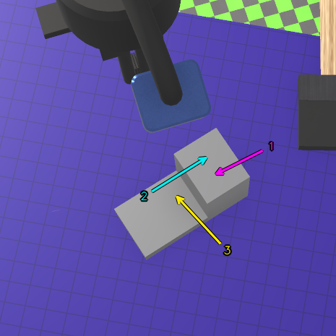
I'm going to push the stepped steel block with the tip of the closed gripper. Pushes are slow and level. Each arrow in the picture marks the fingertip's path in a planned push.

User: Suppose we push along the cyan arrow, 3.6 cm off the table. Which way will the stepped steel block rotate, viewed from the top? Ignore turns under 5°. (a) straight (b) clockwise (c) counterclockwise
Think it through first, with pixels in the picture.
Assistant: The push goes from (152, 191) to (205, 158).
In the picture, it goes mostly right.
The center of mass is at (199, 185).
The push's line passes above the center of mass.
Pushing right, above the center of mass, turns it clockwise.
Answer: b
